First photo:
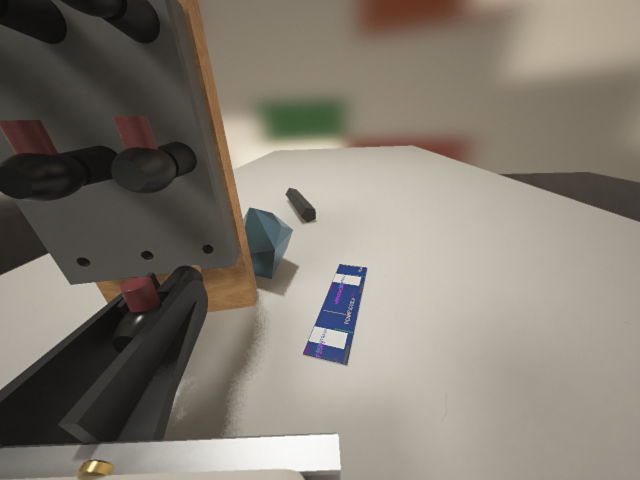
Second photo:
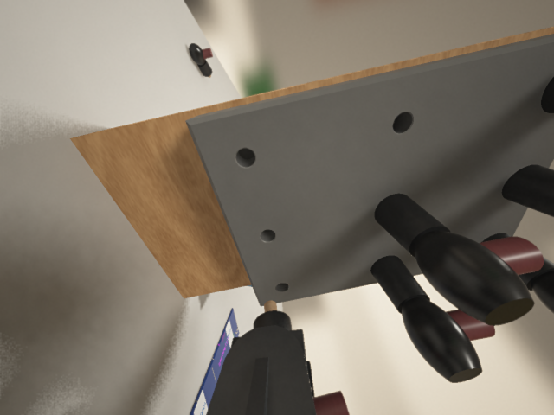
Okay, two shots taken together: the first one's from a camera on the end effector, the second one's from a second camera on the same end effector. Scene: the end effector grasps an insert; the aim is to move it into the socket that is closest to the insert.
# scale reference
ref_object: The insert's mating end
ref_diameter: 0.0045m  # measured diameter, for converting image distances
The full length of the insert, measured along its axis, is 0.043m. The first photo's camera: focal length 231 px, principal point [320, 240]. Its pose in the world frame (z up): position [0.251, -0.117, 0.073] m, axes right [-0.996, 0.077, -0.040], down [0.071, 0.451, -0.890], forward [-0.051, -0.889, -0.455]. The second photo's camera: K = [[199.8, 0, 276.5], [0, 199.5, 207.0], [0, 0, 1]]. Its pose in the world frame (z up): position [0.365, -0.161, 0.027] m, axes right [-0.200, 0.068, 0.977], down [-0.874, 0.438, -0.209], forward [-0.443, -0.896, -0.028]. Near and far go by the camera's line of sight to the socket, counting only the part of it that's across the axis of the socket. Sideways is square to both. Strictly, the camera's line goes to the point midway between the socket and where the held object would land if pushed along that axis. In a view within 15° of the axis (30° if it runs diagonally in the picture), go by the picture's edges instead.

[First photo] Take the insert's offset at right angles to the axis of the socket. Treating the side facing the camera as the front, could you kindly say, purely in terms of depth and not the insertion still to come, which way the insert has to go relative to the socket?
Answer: Toward the front
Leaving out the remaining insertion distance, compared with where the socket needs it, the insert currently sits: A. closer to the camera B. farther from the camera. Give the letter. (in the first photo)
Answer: B
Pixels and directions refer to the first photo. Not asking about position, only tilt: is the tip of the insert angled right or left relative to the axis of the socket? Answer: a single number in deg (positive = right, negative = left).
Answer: +7
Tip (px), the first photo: [196, 268]
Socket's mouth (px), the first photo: [207, 249]
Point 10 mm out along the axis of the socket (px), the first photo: [201, 260]
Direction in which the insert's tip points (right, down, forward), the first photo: [-0.03, -0.40, 0.91]
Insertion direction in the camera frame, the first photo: [-0.15, -0.44, 0.88]
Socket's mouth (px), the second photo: [282, 287]
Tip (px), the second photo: [270, 304]
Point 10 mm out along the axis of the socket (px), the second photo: [285, 310]
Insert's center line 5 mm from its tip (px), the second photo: [271, 317]
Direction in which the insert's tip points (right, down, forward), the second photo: [-0.11, -0.39, 0.92]
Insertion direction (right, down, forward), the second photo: [-0.08, -0.50, 0.86]
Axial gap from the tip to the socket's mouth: 9 mm
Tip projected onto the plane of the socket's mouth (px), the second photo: [269, 283]
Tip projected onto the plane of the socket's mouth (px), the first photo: [202, 258]
